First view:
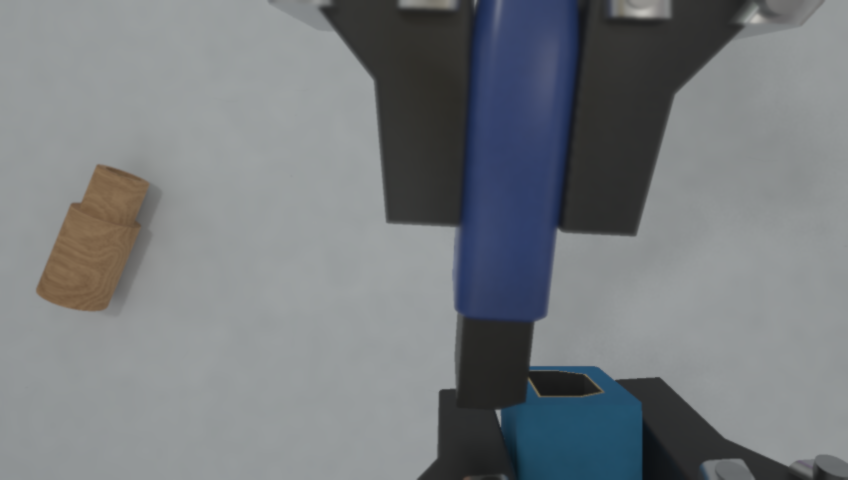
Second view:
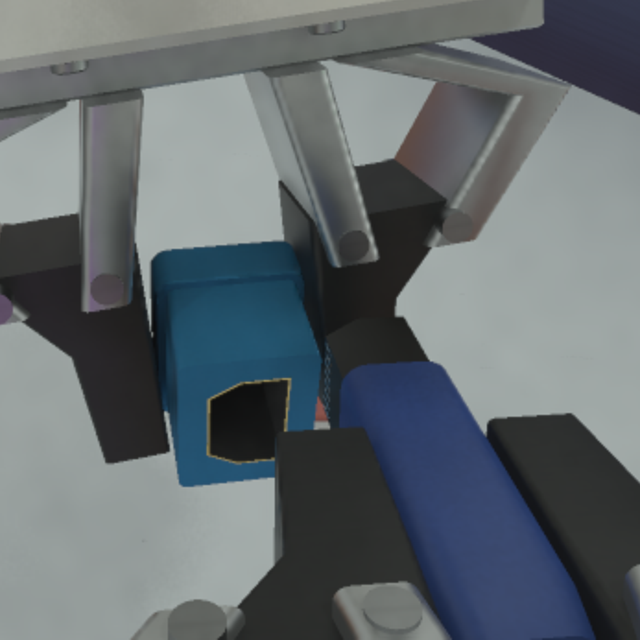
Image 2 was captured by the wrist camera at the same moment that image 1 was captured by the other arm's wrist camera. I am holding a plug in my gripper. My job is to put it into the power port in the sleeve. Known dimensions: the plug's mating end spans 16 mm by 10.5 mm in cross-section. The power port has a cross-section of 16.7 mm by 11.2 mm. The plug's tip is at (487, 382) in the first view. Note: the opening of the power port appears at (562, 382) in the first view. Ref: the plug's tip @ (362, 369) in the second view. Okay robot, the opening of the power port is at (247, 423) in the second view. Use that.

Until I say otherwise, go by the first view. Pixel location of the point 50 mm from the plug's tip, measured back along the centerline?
(516, 56)
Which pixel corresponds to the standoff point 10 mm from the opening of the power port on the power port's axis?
(561, 328)
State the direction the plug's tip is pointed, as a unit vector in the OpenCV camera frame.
[-0.05, 0.96, 0.26]
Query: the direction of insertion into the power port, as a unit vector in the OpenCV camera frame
[0.01, 1.00, 0.01]
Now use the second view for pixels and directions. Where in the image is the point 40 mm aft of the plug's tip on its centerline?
(456, 580)
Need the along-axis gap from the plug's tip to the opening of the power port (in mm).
4 mm
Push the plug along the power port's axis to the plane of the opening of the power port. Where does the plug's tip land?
(355, 351)
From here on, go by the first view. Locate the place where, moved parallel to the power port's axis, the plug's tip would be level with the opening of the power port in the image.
(488, 404)
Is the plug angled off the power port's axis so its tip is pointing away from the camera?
Yes
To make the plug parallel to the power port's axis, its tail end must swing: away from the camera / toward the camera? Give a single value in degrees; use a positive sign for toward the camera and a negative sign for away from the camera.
-14
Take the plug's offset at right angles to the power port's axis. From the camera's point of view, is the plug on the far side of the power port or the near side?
The near side
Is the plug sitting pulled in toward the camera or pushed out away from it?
Pulled in toward the camera, 15 mm.
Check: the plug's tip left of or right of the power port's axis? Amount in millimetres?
Left, 13 mm
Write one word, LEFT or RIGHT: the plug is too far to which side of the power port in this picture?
LEFT
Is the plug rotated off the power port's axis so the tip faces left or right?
Left
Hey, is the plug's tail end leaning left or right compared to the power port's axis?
Right
